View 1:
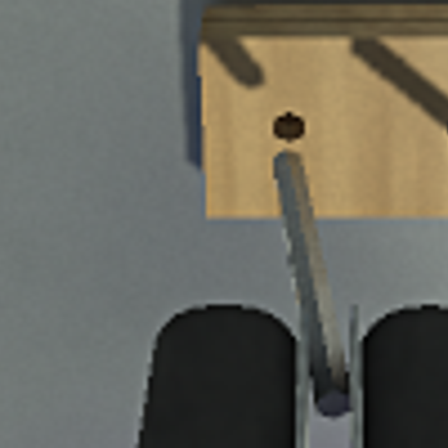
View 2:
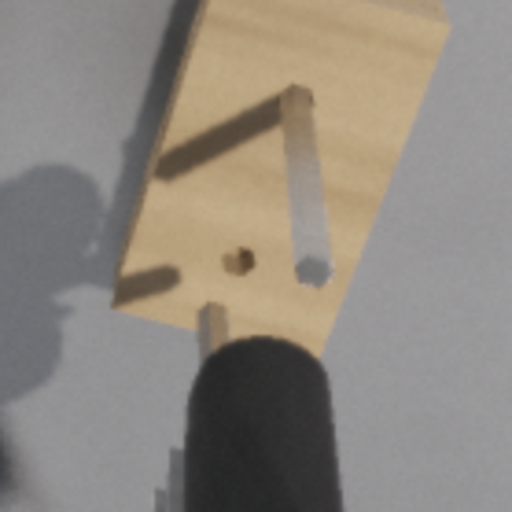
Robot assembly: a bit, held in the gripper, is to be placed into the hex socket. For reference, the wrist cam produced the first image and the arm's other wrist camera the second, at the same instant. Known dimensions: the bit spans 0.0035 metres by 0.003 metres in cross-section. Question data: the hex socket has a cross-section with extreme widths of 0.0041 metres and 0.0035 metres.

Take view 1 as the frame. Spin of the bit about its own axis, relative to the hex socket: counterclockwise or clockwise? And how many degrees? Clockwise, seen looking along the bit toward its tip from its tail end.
Unclear from this view: somewhere between 13° clockwise and 18° counterclockwise. I'd look again from closer, or from another side.
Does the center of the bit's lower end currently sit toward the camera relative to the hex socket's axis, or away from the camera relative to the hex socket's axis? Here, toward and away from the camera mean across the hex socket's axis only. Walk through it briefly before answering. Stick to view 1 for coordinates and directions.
View 1: tip at [286, 161], hex socket at [289, 127]
View 2: tip at [212, 315], hex socket at [238, 261]
Let g be the gap along the axis, d the offset away from view 1's camera, and s the offset to the right in view 1
s ≈ -0.1 mm
In view 1 it looks 3.6 mm out along the axis: 0.53 g + 0.85 d = 3.6
In view 2 it looks -2.7 mm across the axis (right is positive): 0.93 d + 0.36 s = -2.7
Solving: g = 11.4 mm, d = -2.9 mm
So: toward
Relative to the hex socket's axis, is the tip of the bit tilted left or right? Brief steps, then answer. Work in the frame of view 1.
Tip at [286, 161]
30 mm back along its center line: [324, 353]
If it were straight, that would be at [278, 354]
The difference has a component of 46.5 px right
At about 11.56 px/mm, that's 46.5 / 11.56 = 4.0 mm
Its tail end leans asin(4.0 / 30) = 8° that way, so its tip points left
So: left
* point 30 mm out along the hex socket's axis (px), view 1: [281, 296]
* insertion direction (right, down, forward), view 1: [0.02, -0.39, 0.92]
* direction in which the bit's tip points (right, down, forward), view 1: [-0.11, -0.39, 0.92]
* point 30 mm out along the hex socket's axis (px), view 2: [242, 444]
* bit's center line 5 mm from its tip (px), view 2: [214, 339]
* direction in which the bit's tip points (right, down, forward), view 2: [-0.02, -0.27, 0.96]
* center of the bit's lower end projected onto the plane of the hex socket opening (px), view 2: [213, 254]
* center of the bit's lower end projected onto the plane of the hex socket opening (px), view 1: [289, 106]
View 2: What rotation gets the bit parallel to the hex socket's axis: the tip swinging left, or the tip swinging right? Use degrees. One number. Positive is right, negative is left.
+3
